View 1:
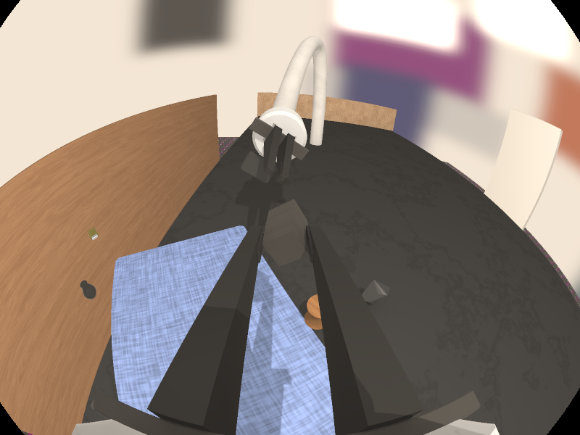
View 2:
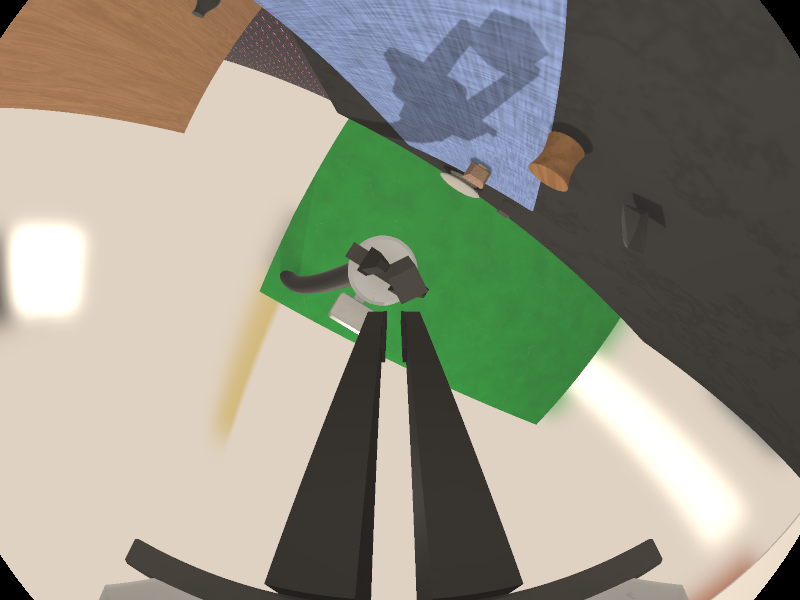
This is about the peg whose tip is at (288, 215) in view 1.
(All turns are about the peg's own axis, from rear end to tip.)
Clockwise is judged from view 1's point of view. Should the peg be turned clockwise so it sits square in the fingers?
Yes
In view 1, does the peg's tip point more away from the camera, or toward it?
Away
